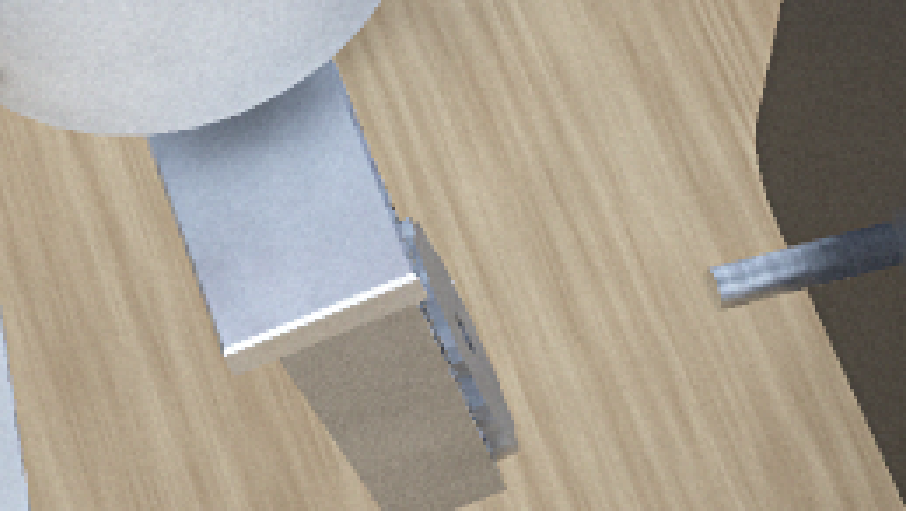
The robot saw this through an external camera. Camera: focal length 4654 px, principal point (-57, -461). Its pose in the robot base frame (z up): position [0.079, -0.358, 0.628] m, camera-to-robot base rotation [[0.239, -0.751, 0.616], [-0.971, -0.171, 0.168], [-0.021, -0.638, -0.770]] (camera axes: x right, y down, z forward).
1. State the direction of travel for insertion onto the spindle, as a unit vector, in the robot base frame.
[0.49, -0.87, 0.00]

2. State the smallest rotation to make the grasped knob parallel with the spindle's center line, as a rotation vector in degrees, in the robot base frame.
[18, 10, 0]

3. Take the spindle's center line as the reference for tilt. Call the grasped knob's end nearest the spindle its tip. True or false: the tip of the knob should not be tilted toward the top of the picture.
True
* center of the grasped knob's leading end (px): (464, 333)
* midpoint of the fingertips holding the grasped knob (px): (401, 380)
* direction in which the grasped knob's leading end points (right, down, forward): [0.89, -0.43, -0.13]

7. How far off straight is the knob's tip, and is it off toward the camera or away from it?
18°, toward the camera

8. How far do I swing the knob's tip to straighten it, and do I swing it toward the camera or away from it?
18°, away from the camera

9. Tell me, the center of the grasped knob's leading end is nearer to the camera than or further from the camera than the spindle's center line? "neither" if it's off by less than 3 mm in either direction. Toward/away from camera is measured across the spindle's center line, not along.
neither
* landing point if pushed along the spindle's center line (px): (705, 271)
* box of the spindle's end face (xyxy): [704, 268, 721, 310]
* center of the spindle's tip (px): (712, 289)
